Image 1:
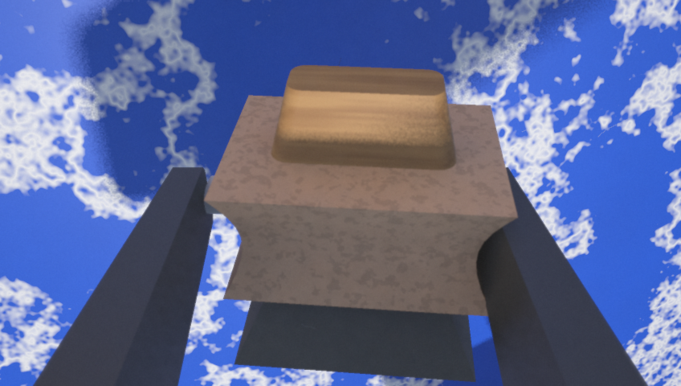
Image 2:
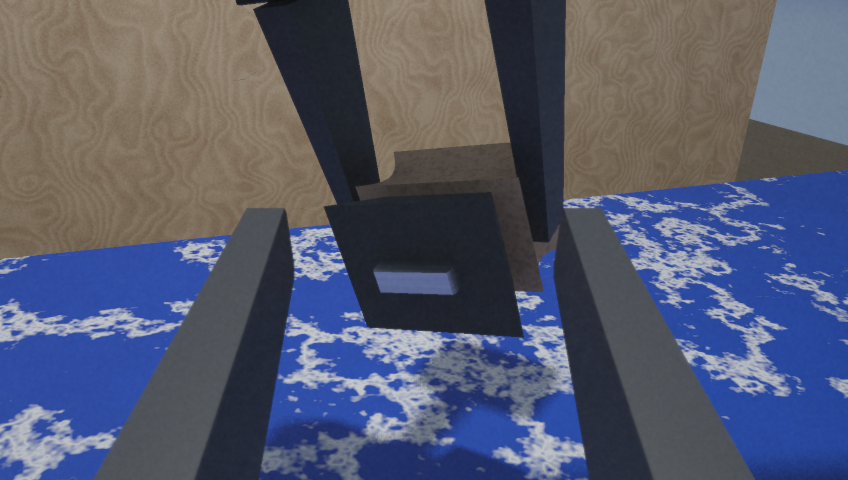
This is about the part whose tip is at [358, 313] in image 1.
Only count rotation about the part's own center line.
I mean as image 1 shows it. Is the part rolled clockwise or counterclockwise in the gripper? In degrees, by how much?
5° clockwise
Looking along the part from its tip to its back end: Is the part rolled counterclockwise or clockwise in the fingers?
counterclockwise
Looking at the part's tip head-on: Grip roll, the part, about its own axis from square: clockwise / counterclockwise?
counterclockwise
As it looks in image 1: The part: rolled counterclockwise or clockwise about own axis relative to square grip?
clockwise
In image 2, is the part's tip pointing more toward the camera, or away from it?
toward
